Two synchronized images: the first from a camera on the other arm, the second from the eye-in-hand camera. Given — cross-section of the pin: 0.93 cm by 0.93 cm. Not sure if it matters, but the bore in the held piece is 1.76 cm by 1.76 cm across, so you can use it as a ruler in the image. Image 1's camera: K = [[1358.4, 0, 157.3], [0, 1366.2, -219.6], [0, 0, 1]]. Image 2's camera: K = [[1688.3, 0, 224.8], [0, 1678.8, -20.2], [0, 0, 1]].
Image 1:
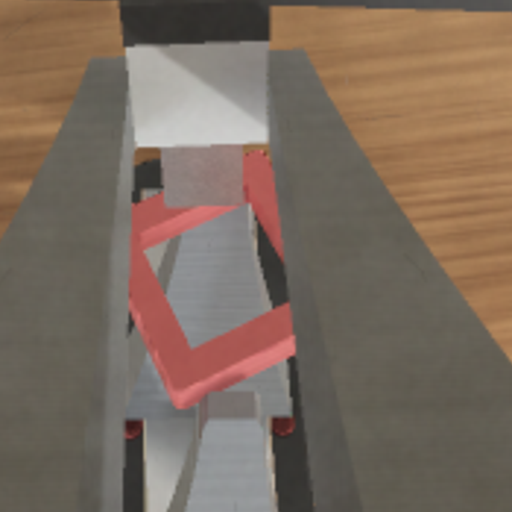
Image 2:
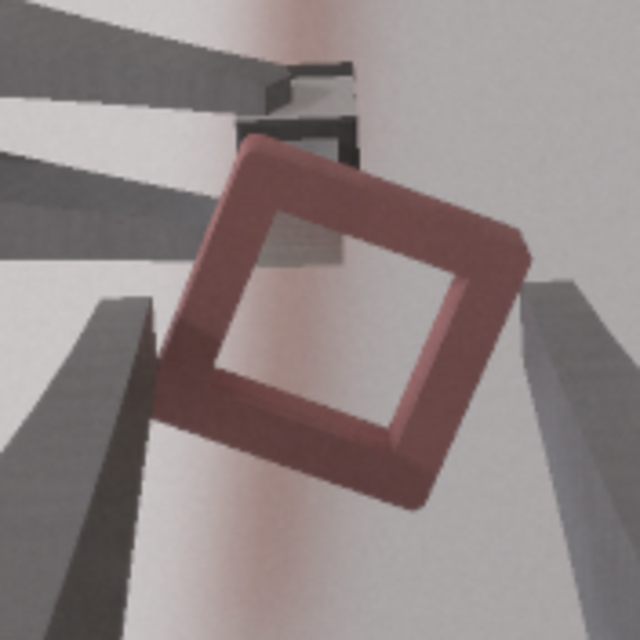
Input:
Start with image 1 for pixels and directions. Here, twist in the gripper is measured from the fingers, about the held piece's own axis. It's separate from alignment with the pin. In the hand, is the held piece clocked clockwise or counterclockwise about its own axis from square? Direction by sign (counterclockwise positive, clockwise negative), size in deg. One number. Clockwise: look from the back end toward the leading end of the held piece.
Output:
-24
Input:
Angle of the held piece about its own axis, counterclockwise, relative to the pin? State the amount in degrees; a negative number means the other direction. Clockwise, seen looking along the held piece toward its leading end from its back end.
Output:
-24
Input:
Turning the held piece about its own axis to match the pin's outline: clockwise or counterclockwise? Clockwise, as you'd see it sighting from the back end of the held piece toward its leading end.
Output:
Counterclockwise
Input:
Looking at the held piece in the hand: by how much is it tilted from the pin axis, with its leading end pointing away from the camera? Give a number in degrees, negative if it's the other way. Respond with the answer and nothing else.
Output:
-1
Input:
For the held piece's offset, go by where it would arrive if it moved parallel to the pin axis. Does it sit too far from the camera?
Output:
Yes.
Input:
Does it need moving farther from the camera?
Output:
No.
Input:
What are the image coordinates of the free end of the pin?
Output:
x=202, y=171
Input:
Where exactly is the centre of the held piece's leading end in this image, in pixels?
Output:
x=221, y=262
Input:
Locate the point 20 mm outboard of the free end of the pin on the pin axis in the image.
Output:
x=206, y=254
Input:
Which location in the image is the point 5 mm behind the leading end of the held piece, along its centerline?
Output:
x=221, y=279
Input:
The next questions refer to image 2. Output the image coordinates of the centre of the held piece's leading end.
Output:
x=333, y=310
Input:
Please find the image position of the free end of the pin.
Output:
x=298, y=225
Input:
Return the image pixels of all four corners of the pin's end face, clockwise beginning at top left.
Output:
x=253, y=186, x=340, y=182, x=344, y=265, x=257, y=268
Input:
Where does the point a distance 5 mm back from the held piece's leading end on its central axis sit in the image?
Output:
x=335, y=333
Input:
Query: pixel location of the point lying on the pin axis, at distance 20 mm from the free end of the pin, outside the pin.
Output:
x=298, y=297
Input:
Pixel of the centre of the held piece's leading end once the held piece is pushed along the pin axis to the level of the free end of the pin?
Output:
x=328, y=207
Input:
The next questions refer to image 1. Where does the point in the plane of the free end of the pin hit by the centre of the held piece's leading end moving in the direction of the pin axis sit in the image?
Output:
x=217, y=146
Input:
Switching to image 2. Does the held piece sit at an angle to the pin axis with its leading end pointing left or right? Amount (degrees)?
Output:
Left, 1 degree
